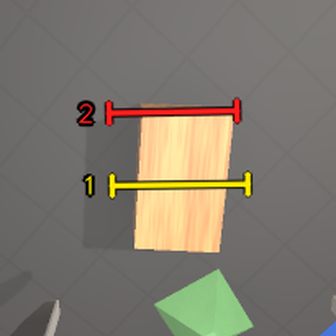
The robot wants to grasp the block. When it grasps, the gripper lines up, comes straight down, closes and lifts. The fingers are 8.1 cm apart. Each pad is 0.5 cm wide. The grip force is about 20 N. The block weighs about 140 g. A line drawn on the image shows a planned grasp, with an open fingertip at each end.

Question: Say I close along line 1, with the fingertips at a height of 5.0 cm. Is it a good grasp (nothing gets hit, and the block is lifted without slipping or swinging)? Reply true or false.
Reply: true
